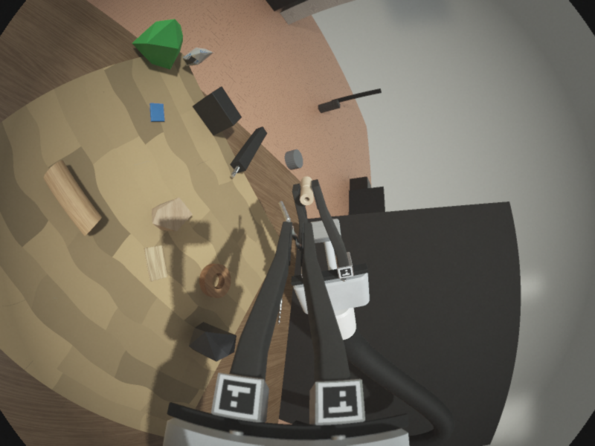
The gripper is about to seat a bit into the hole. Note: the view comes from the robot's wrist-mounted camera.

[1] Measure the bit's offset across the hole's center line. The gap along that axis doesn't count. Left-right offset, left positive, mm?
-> 20.9 mm

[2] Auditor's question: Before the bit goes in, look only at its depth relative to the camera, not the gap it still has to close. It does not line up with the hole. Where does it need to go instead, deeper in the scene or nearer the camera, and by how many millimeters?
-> Deeper in the scene, 1.9 mm

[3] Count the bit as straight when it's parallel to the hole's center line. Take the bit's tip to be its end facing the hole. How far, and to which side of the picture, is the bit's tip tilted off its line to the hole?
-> 19° to the left

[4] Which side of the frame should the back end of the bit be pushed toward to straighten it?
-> Left

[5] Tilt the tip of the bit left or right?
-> Right
